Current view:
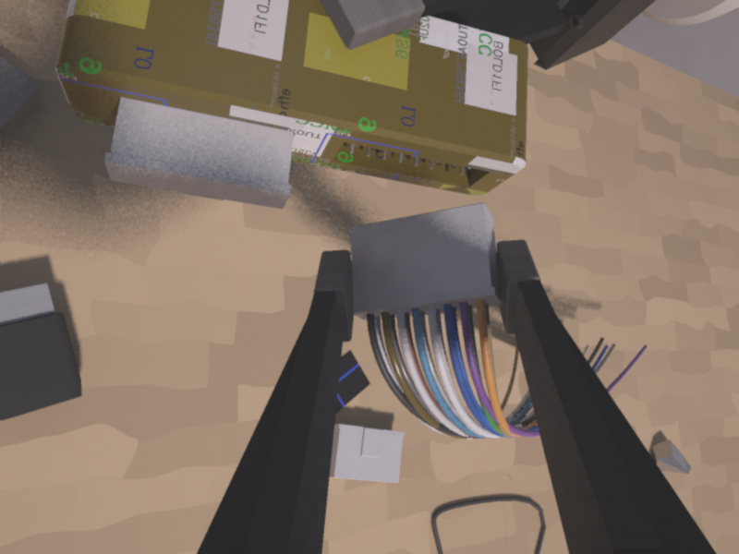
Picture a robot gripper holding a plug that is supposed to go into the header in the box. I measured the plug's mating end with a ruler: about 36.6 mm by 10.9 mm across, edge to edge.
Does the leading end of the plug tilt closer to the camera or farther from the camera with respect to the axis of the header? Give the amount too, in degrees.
3.3 degrees farther
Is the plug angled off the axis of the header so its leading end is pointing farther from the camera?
yes
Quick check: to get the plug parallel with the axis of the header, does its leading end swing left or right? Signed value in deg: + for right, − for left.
6.3
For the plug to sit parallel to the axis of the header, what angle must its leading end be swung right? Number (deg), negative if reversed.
6.3
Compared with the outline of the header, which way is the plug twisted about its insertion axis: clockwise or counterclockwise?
It's twisted counterclockwise.
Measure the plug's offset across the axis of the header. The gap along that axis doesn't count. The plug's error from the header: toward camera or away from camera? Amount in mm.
Away from camera, 16.0 mm.
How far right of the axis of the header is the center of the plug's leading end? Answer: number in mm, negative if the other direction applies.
3.5
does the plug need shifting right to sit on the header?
no
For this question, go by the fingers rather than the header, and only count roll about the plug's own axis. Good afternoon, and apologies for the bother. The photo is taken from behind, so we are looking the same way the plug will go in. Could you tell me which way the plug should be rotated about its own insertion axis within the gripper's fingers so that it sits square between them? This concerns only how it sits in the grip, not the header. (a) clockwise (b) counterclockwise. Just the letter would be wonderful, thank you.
a
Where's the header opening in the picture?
(410,166)
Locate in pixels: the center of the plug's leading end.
(420,221)
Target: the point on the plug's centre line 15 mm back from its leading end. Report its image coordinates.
(424,274)
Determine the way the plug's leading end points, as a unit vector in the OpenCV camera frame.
[-0.03, -0.96, 0.28]
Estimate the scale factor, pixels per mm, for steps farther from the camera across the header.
1.6
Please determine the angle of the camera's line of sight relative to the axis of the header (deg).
66.5
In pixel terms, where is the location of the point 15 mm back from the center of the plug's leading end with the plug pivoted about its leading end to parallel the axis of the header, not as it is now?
(417,275)
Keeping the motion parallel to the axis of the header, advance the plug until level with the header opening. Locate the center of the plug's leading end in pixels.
(422,190)
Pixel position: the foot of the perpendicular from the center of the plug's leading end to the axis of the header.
(408,199)
